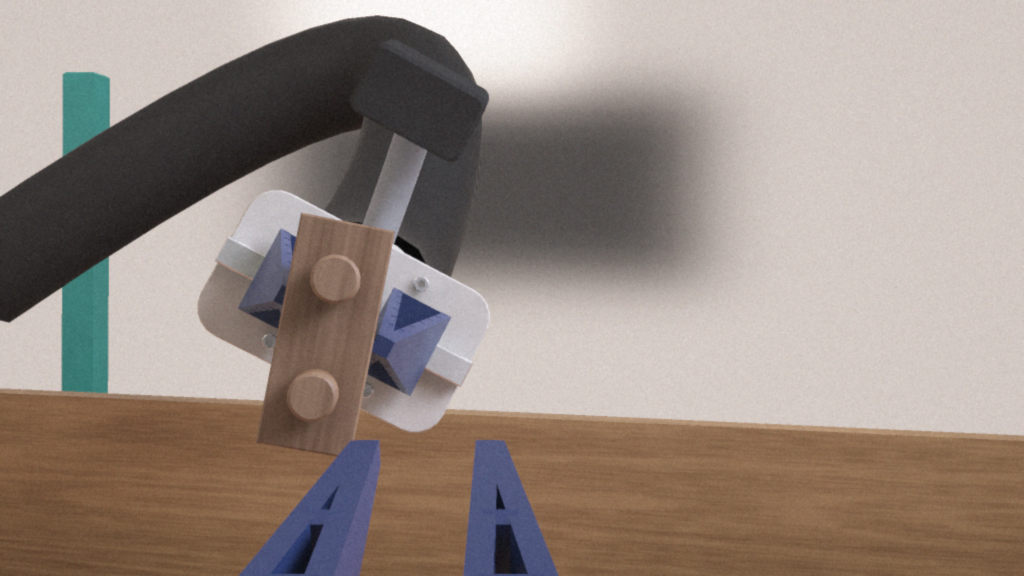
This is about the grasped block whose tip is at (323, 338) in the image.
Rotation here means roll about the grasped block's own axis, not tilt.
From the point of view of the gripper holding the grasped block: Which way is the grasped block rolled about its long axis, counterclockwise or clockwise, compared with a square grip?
clockwise
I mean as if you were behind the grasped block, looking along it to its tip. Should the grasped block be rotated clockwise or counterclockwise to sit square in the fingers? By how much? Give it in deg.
counterclockwise, 17°
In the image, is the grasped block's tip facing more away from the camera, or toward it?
toward
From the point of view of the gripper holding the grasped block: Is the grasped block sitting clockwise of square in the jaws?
yes
